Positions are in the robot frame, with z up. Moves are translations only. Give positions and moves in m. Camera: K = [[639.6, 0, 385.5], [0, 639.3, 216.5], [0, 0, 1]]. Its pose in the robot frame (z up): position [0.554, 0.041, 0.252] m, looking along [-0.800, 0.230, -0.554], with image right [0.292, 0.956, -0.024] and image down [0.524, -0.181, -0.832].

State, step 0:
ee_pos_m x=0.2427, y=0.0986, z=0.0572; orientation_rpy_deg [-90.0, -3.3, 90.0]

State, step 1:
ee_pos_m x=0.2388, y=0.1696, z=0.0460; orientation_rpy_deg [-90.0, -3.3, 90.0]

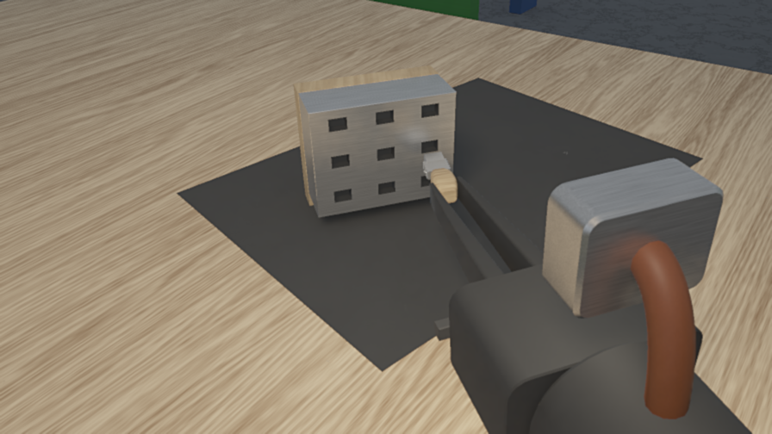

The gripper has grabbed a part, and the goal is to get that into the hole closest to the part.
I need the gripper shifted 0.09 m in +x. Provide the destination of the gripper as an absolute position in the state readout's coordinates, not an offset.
x=0.3288, y=0.1696, z=0.0460
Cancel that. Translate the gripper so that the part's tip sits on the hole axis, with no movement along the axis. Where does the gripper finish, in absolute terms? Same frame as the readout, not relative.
x=0.2388, y=0.1712, z=0.0496
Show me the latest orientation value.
[-90.0, -3.3, 90.0]
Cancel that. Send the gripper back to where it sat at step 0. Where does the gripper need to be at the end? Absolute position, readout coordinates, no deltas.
x=0.2427, y=0.0986, z=0.0572
